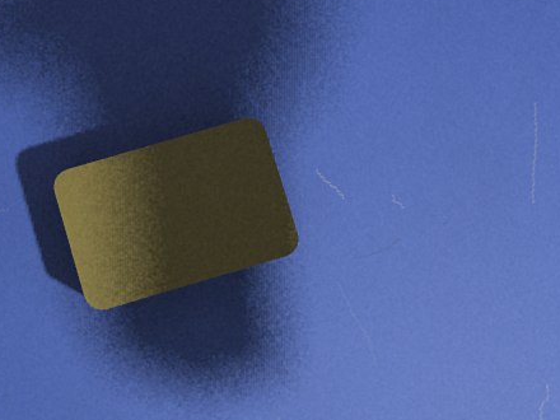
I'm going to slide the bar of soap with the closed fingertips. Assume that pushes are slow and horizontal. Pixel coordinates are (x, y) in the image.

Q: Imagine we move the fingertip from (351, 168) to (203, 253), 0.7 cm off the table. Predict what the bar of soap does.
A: It slides, and turns clockwise by about 25° (seen from above).
